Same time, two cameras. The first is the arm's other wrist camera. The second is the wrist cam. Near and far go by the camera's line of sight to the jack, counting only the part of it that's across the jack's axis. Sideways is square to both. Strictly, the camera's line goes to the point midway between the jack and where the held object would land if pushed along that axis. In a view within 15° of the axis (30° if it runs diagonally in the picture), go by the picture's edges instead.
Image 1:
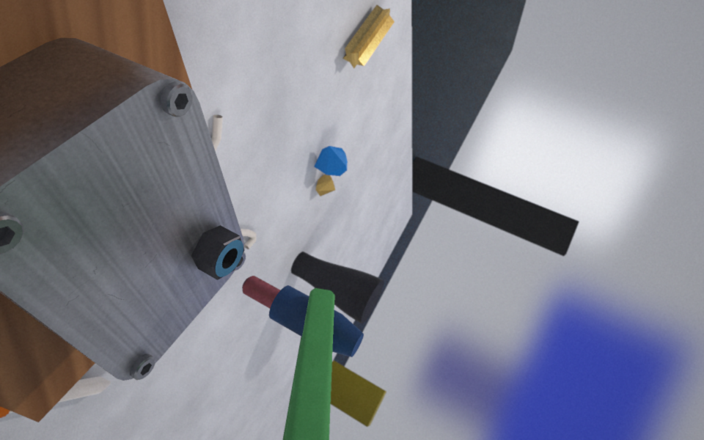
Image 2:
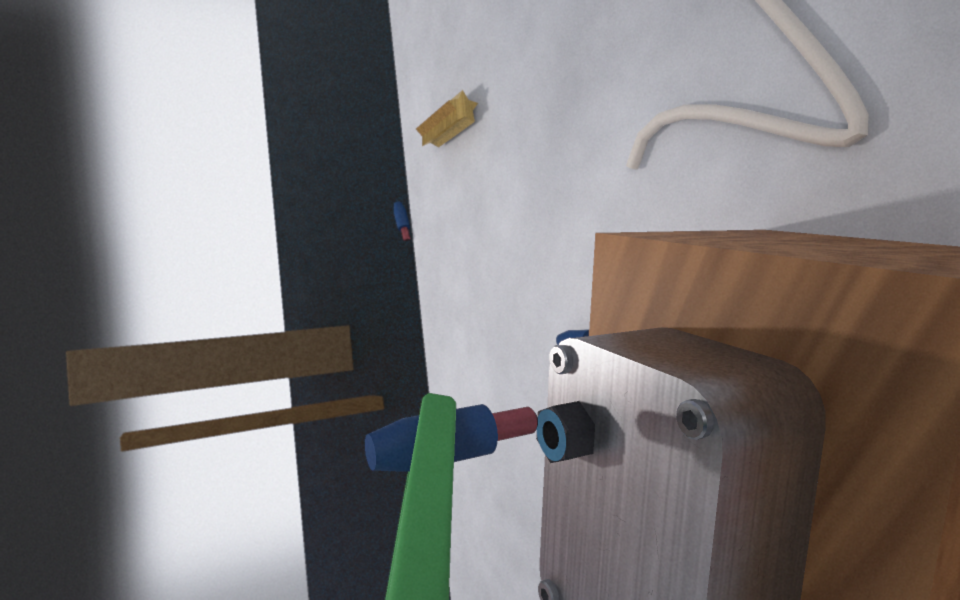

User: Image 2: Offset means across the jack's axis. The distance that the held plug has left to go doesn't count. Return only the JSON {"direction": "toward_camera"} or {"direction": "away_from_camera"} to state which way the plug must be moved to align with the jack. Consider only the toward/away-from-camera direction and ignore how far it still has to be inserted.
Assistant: {"direction": "away_from_camera"}
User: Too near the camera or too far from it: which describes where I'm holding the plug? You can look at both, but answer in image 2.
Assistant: Too near the camera.
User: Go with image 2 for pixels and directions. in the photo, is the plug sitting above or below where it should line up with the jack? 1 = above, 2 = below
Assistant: 1
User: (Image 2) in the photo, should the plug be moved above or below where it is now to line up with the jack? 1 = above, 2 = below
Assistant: 2
